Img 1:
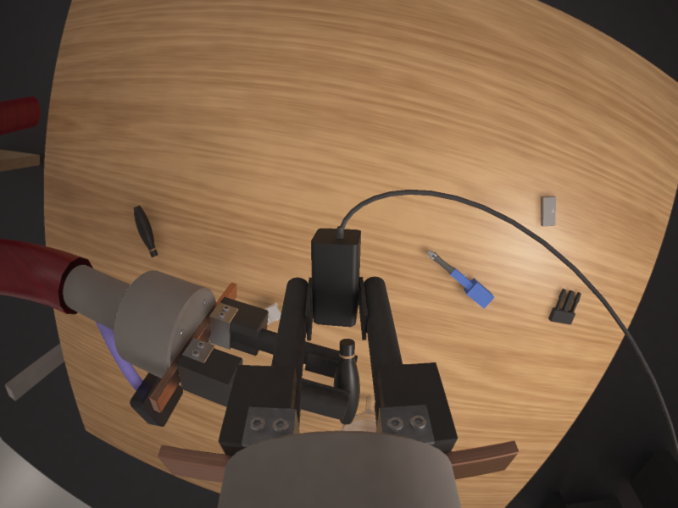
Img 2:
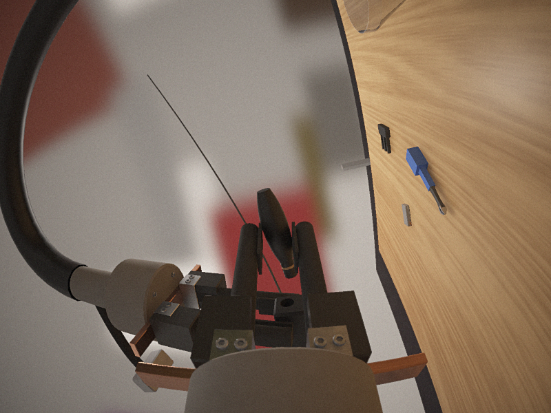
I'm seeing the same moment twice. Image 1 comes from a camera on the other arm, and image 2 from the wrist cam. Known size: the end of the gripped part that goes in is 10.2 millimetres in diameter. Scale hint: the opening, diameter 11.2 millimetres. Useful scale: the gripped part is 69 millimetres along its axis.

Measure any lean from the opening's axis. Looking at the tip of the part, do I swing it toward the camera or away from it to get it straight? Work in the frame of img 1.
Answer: Toward

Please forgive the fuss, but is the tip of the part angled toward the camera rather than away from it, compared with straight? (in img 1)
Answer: No

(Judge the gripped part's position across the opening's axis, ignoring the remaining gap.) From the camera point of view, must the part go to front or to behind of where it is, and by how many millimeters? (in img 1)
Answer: To front, 6 mm

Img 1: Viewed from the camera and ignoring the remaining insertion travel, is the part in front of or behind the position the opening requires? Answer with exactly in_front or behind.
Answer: behind

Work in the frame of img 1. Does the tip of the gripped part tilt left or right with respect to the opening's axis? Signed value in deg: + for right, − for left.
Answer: -1
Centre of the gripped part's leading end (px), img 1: (347, 341)
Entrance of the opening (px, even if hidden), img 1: (339, 318)
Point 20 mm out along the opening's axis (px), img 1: (338, 344)
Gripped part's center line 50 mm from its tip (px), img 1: (346, 401)
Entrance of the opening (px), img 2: (287, 302)
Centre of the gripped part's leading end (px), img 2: (291, 275)
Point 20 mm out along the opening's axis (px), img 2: (283, 282)
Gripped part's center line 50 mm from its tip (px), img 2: (271, 215)
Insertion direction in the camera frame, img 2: [0.16, 0.94, 0.30]
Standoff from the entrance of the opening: 2.3 cm
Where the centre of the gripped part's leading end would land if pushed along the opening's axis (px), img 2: (295, 298)
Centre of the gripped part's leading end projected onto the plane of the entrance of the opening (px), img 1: (348, 312)
